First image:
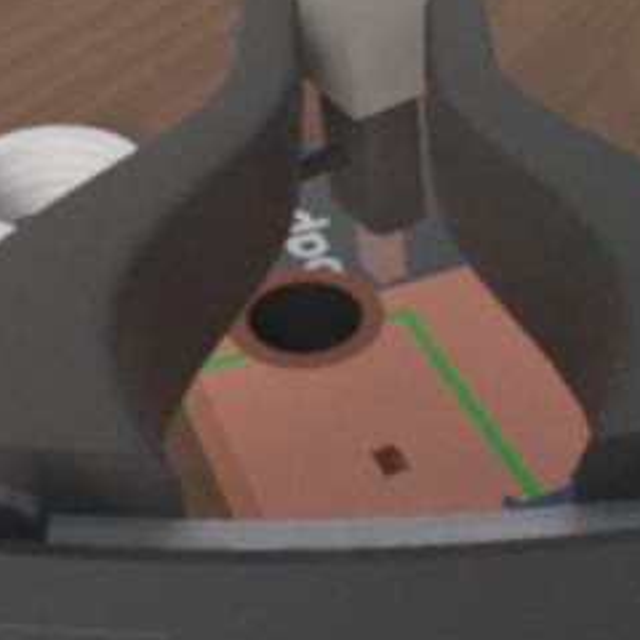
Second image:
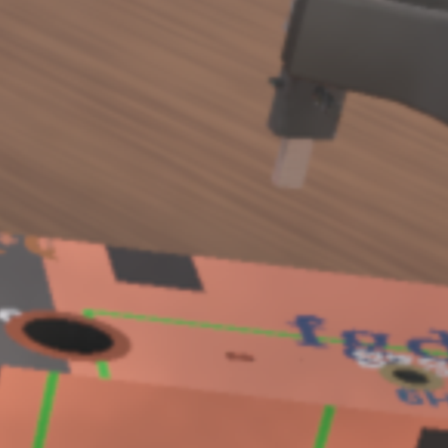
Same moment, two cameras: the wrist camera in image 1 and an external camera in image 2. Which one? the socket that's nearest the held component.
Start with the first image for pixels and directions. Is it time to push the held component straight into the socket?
Not yet. Tilt the held component's tail end 2 degrees to the right, pivoting on its leading end. Twist it 10 degrees clockwise, as seen from its tail end. Then slide it straight in.
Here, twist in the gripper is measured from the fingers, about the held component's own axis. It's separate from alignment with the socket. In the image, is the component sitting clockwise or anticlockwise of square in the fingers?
anticlockwise
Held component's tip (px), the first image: (382,270)
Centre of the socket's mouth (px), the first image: (390,459)
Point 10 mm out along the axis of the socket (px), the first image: (387,398)
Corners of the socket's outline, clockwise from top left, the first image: (369,450), (395,443), (410,468), (385,476)
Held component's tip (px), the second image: (286,184)
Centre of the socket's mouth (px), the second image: (239,356)
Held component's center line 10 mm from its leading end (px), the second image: (303,121)
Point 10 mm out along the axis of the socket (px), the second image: (254,297)
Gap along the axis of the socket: 29 mm
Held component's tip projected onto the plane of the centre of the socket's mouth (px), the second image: (242,357)
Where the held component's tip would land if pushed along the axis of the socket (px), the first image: (389,462)
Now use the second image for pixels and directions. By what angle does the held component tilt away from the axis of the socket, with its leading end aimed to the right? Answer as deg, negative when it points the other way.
-1
